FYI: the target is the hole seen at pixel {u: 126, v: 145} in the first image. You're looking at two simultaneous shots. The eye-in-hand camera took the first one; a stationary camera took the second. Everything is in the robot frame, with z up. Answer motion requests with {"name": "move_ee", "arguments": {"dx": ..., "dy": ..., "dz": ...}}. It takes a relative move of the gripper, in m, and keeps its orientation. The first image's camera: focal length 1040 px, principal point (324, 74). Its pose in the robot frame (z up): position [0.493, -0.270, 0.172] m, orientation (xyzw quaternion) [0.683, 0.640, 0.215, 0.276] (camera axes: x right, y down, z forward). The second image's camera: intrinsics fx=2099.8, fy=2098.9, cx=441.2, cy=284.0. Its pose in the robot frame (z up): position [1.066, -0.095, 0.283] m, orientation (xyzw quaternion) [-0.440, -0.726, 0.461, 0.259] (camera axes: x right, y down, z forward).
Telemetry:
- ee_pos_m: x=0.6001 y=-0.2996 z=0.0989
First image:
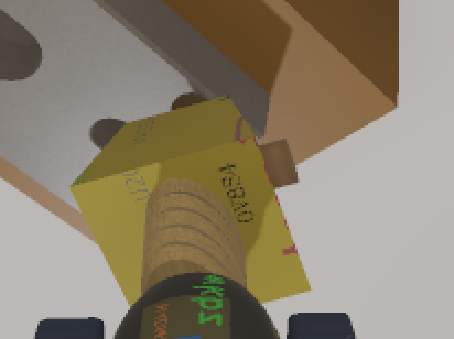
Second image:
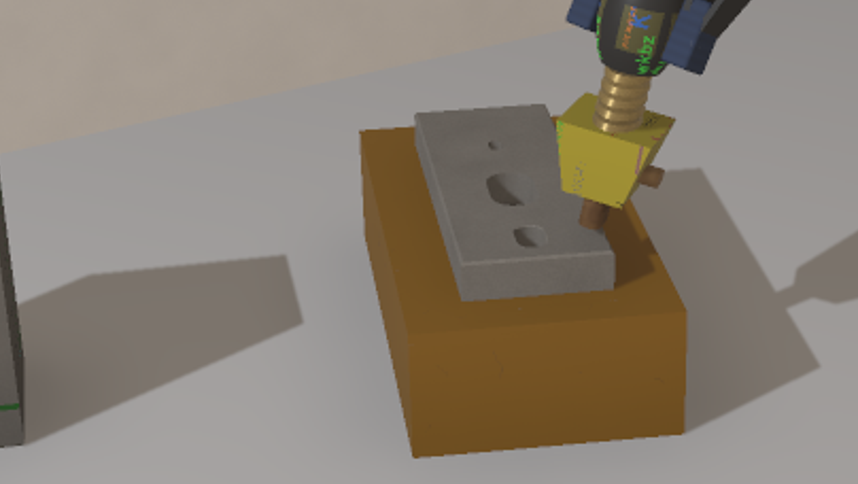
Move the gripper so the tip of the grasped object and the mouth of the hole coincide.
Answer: {"name": "move_ee", "arguments": {"dx": 0.0085, "dy": -0.0141, "dz": -0.0033}}
